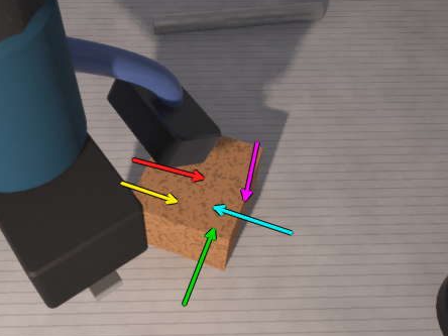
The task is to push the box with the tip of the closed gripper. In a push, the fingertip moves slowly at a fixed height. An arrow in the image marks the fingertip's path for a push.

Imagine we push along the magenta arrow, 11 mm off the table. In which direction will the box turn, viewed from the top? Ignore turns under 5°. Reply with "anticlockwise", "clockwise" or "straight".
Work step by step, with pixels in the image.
The push goes from [257, 143] to [245, 199].
In the image, it goes mostly down.
The center of mass is at [196, 194]. Projected to the push's height, it's at [196, 204].
The push's line passes right of the center of mass.
Pushing down, right of the center of mass, turns it clockwise.
Answer: clockwise
